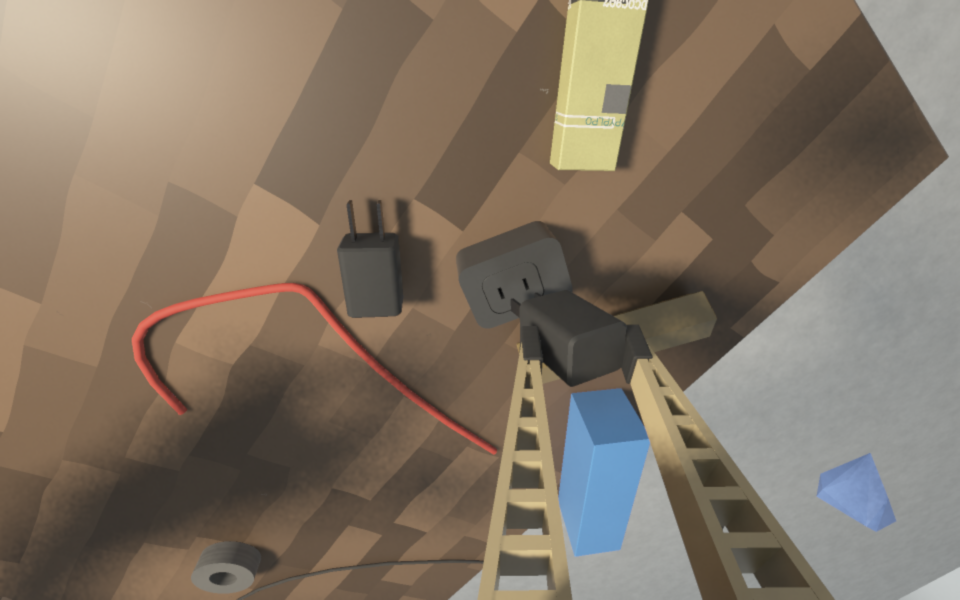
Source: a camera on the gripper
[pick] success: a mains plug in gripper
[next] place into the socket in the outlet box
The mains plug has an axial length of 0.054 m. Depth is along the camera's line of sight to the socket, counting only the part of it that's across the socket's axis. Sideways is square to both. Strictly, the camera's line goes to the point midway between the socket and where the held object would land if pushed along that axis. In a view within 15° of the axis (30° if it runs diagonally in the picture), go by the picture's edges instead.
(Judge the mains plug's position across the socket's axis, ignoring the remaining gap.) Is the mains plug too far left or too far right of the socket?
right
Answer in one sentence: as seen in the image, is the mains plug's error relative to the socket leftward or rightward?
Its error is rightward.
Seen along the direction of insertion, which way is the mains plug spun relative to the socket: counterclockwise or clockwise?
It's spun clockwise.
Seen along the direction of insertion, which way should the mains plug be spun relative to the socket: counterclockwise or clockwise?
It should be spun counterclockwise.
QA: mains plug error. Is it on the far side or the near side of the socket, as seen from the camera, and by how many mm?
Far side, 3.9 mm
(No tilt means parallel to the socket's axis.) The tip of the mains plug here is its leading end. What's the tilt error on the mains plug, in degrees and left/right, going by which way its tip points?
19° left
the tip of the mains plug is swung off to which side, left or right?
left
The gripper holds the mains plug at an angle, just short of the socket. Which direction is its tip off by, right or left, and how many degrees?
Left, 19 degrees
